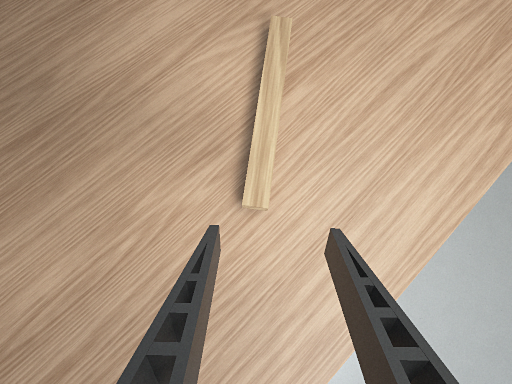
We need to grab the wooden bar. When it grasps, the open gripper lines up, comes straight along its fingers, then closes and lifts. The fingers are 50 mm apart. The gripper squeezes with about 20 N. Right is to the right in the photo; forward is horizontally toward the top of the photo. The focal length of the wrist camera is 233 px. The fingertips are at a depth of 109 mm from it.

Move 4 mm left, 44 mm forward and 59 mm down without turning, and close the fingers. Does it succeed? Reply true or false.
true

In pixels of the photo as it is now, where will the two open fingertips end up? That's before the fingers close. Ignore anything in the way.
[227, 183] and [293, 185]

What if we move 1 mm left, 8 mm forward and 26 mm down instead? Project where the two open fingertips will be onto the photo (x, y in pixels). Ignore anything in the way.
[224, 227] and [310, 229]
